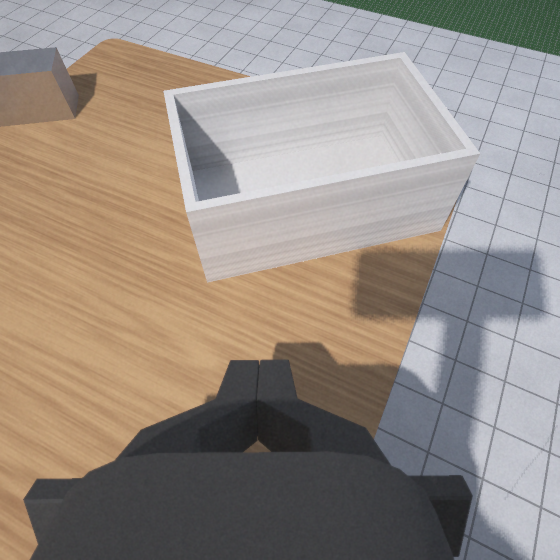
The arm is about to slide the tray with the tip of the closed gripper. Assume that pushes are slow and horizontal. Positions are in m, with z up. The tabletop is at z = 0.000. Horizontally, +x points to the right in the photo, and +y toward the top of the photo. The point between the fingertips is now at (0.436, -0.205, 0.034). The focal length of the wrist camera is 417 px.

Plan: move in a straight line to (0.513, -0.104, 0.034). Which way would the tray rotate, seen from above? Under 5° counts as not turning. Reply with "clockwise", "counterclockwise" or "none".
counterclockwise

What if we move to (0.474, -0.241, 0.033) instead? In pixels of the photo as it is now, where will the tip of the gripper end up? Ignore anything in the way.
(394, 509)
